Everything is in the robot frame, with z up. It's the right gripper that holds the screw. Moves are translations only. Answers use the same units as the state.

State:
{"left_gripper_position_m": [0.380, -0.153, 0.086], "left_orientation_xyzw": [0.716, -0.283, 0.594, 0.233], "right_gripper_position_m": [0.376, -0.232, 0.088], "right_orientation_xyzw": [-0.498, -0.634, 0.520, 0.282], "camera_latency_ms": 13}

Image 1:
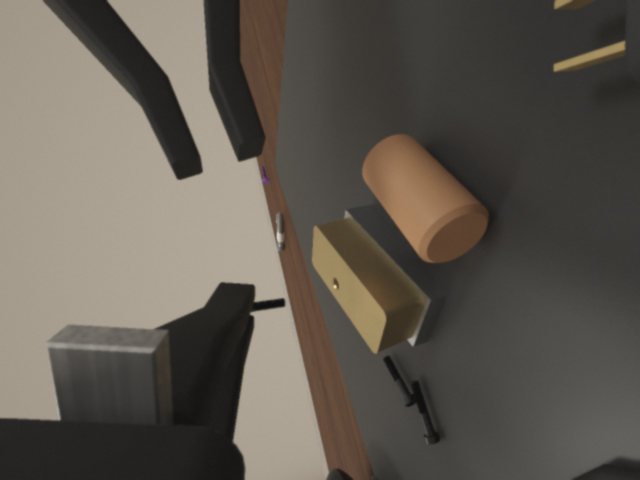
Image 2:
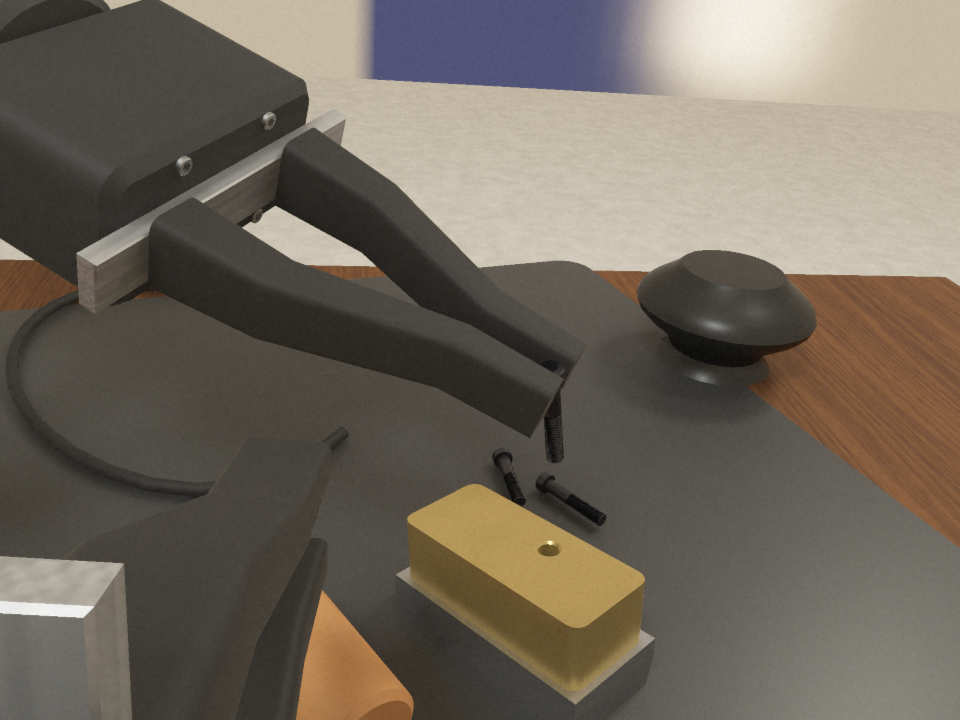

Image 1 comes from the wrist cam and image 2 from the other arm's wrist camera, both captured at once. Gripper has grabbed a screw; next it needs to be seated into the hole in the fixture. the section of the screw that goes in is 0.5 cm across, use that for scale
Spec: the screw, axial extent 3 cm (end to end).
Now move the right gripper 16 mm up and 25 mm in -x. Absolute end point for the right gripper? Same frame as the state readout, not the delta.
[0.351, -0.232, 0.104]
